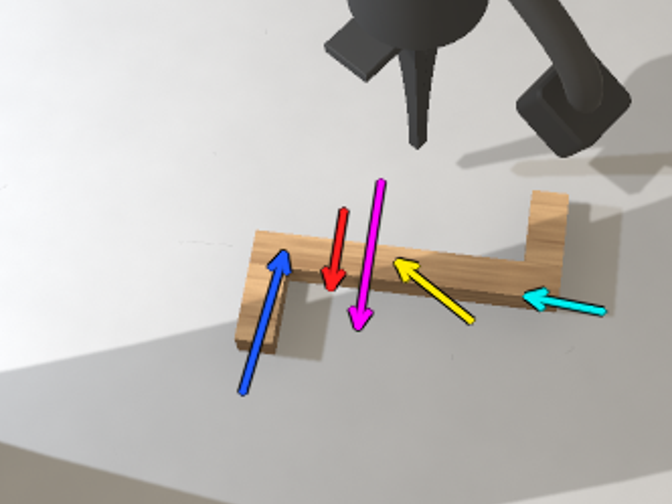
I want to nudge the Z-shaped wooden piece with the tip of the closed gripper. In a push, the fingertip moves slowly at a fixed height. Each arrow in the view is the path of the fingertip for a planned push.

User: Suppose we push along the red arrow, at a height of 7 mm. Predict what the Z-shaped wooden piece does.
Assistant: It slides, and turns counterclockwise by about 15° (seen from above).

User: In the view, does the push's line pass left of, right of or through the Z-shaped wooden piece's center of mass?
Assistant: Left of it

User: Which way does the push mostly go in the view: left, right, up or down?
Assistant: down

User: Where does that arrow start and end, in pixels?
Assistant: From [343, 211] to [330, 287]
